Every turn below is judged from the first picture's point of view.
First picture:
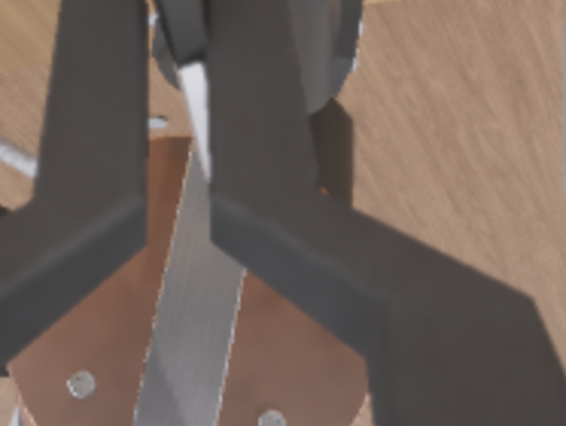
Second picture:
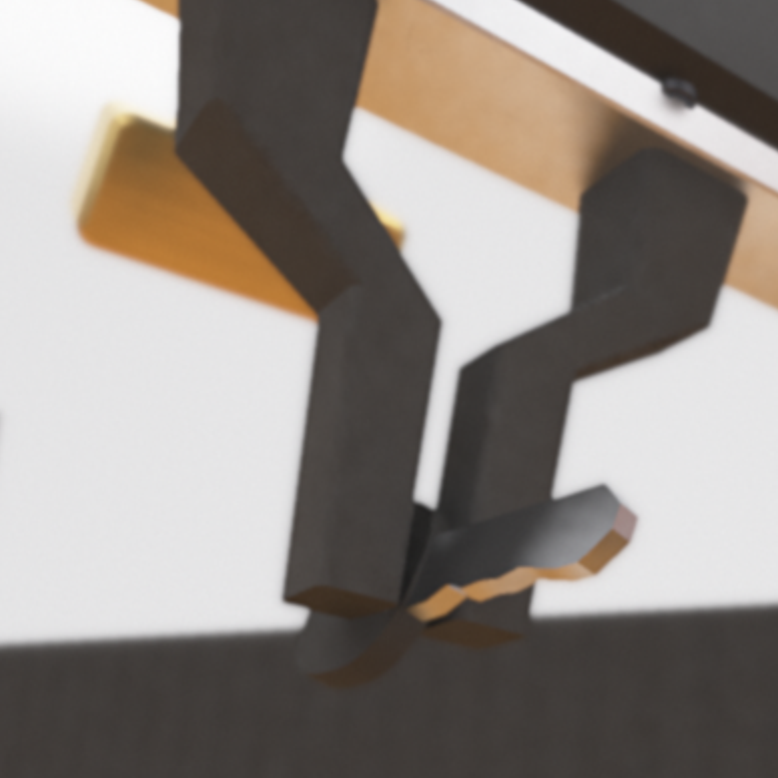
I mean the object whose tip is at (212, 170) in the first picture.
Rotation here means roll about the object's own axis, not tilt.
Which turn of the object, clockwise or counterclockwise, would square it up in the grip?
Clockwise

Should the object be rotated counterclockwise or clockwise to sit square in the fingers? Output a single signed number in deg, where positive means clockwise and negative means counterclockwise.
15
